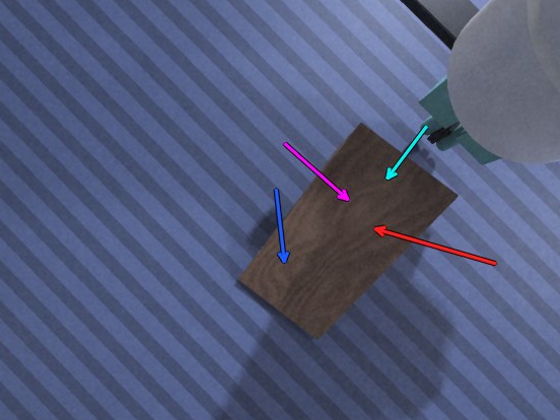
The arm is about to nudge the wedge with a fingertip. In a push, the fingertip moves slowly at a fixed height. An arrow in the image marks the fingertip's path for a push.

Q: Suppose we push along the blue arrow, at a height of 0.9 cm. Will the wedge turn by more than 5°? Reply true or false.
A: true
